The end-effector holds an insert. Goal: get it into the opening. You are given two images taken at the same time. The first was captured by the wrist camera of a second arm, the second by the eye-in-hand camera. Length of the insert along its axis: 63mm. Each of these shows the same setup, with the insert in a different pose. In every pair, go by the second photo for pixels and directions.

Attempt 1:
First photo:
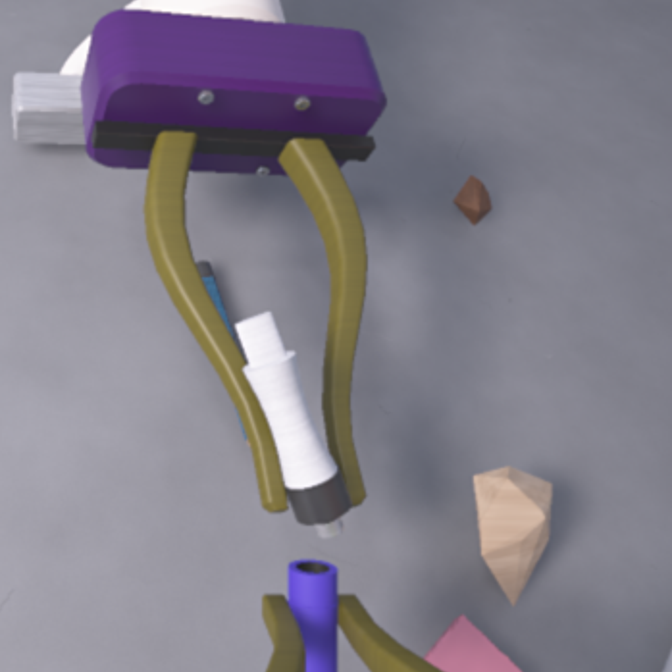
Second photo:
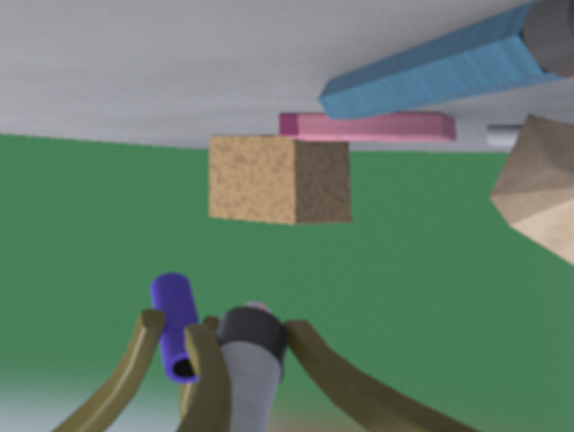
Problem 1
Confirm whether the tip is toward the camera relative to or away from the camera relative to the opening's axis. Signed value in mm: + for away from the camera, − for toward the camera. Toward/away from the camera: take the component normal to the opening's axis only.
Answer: -17

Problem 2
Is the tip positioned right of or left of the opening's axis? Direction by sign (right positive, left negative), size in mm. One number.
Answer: 21
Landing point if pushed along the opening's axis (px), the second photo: [255, 307]

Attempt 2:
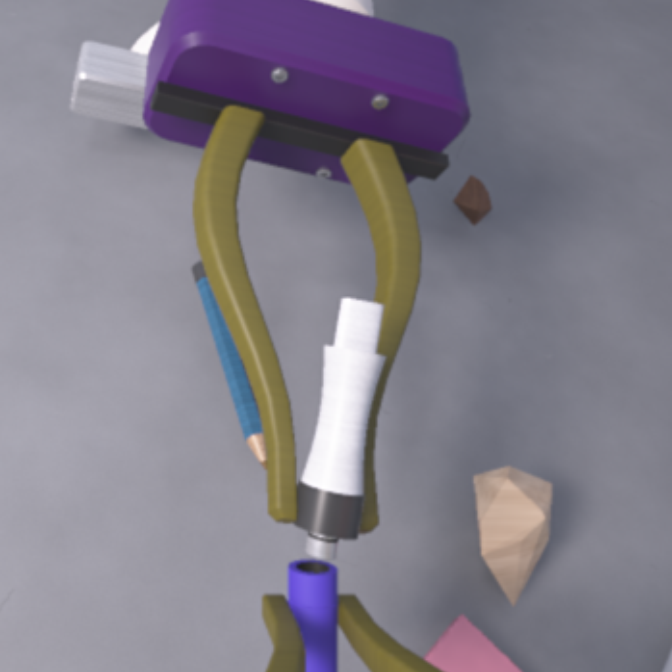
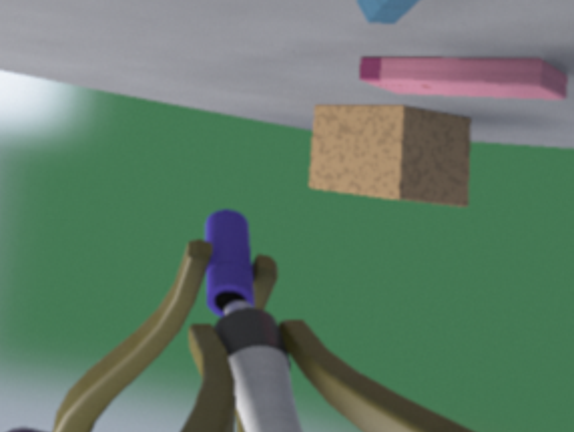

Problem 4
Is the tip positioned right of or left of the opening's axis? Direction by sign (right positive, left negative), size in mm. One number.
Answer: 2
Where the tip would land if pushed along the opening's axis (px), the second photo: [238, 302]

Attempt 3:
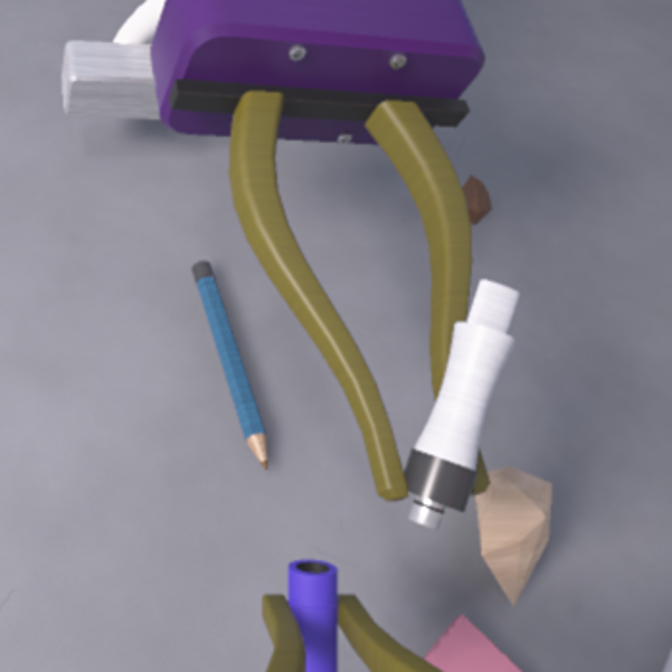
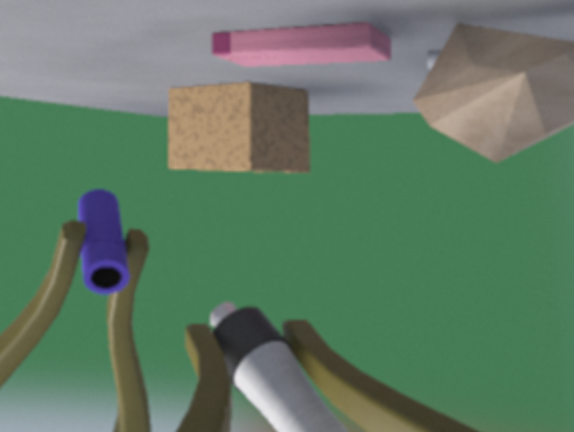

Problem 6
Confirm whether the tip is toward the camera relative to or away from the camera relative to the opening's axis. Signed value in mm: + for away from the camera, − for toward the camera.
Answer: 8

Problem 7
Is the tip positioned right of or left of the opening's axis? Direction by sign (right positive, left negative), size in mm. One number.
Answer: 27
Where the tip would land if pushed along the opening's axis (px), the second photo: [214, 283]
